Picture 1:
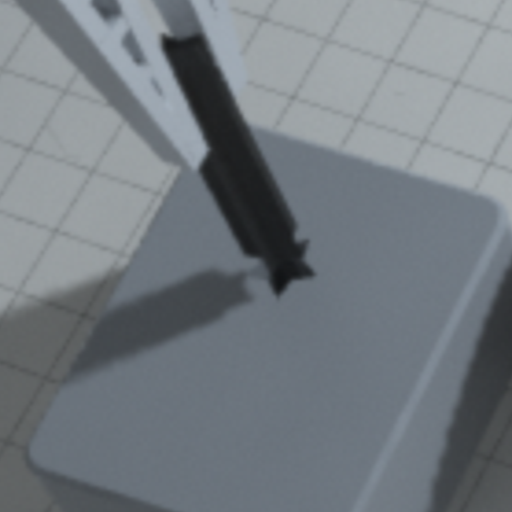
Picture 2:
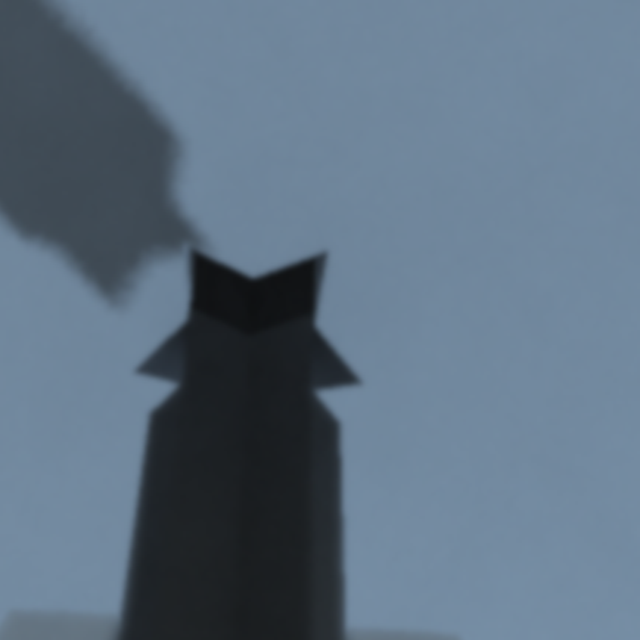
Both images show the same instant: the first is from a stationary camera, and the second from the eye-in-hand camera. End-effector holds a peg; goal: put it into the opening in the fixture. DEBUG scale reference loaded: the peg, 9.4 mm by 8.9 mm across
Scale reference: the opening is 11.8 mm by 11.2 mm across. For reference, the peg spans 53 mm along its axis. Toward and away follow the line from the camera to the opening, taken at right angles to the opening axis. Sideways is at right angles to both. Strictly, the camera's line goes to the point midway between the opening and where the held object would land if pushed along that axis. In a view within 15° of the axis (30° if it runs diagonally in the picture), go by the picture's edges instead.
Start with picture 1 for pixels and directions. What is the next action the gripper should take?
It's lined up and straight, so push it straight in.
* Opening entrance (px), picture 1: (282, 265)
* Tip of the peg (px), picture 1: (275, 247)
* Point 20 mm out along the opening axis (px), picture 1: (248, 199)
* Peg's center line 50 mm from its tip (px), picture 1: (182, 68)
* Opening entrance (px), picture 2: (249, 342)
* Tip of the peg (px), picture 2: (246, 388)
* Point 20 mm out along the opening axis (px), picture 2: (239, 484)
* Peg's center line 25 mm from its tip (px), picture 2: (234, 588)
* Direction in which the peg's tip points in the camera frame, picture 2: [0.10, -0.42, 0.90]
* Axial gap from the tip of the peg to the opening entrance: 5.8 mm
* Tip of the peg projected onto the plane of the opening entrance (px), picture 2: (249, 350)
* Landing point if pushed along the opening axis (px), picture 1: (285, 266)

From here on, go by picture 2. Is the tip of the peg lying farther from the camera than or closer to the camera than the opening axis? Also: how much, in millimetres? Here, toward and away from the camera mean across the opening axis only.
Farther, 0.5 mm
